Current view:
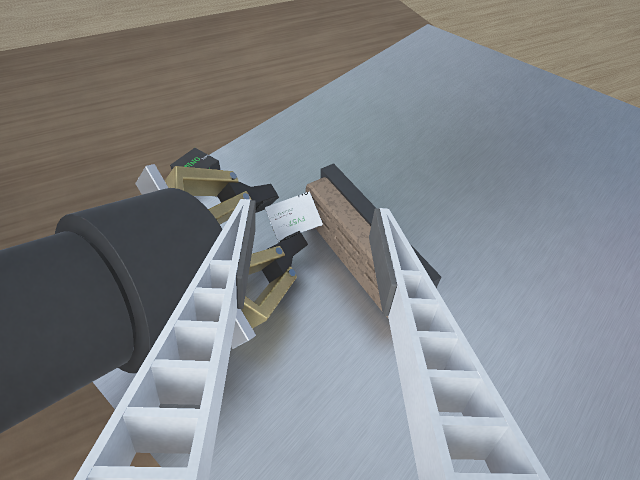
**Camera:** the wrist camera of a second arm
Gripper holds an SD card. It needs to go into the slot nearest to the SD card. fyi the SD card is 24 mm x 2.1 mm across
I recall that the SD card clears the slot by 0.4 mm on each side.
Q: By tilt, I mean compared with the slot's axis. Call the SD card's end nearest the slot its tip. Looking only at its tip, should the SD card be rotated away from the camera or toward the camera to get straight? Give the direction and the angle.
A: Away from the camera, 11°

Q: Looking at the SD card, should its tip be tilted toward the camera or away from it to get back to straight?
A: away

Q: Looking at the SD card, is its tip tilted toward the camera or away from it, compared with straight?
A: toward

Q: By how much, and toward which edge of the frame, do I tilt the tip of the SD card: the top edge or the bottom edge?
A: 4° toward the top edge
